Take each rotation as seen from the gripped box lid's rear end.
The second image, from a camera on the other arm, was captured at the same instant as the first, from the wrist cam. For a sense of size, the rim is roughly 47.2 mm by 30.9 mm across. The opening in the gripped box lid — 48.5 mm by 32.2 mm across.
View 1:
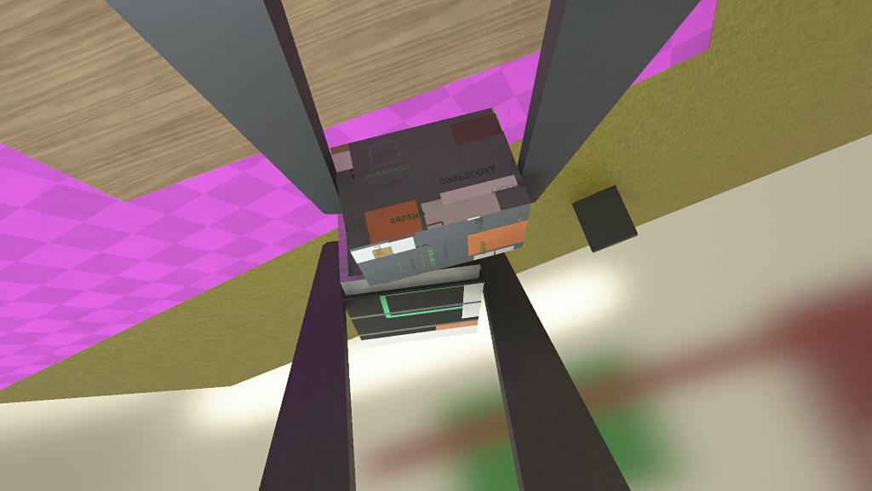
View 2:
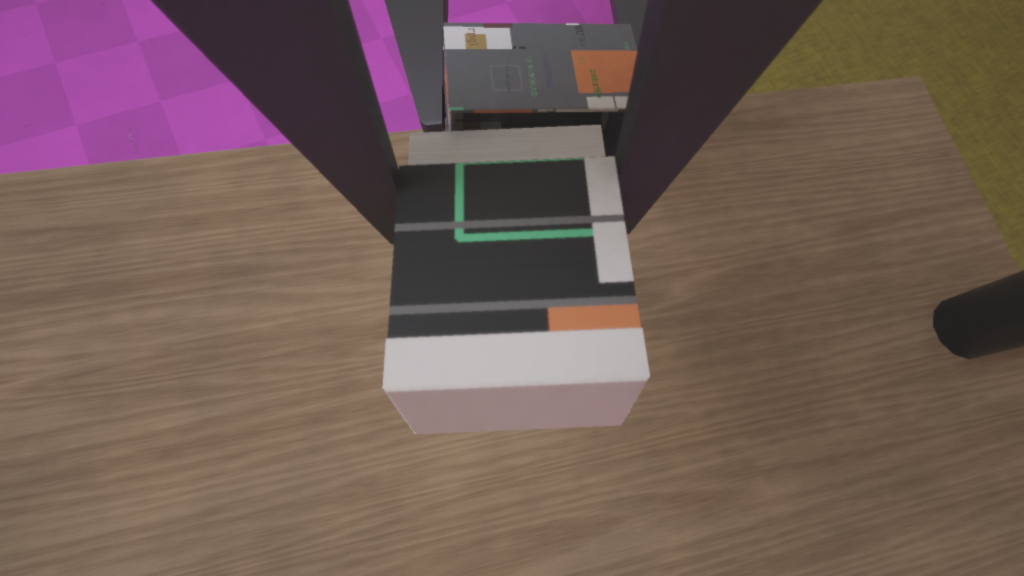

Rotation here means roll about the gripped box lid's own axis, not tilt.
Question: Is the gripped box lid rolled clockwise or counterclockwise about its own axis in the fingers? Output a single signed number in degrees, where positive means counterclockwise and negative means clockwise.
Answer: 11
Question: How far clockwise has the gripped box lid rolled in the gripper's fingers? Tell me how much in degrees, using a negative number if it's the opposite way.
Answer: -11
